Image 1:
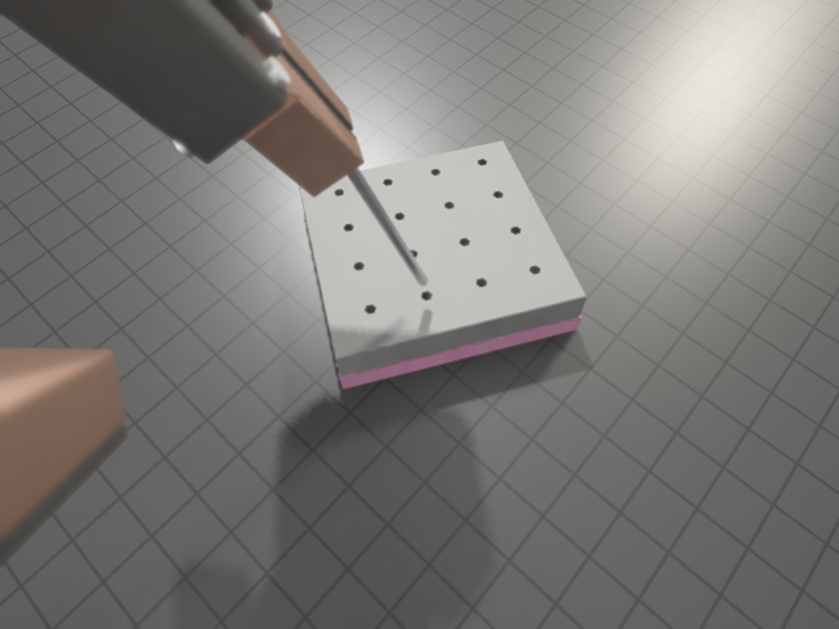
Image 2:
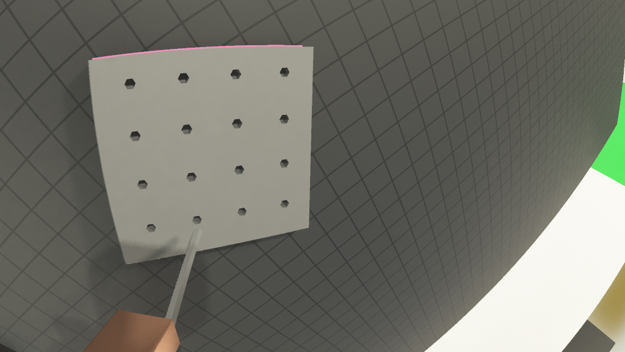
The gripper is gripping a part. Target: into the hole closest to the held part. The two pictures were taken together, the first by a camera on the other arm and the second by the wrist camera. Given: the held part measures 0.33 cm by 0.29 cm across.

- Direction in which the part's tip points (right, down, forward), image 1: [0.35, 0.49, 0.80]
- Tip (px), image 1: (423, 282)
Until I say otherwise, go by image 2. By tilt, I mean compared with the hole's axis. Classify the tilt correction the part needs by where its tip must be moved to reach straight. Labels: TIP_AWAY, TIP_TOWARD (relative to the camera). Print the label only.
TIP_TOWARD
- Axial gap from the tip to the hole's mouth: 0.0082 m
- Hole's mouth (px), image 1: (426, 295)
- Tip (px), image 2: (198, 231)
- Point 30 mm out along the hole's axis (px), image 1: (424, 234)
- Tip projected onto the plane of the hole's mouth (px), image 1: (424, 297)
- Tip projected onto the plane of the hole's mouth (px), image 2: (195, 221)
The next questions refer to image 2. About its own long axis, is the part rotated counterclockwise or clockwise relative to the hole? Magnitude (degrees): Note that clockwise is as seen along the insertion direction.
Can't tell exactly from this view: somewhere between 12° clockwise and 21° counterclockwise. A closer look or another angle would help.
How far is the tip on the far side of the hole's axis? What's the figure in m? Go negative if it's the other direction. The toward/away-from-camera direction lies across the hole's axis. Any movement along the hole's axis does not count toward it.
0.0003
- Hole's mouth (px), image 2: (197, 220)
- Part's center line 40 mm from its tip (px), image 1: (370, 199)
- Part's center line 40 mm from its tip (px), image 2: (176, 299)
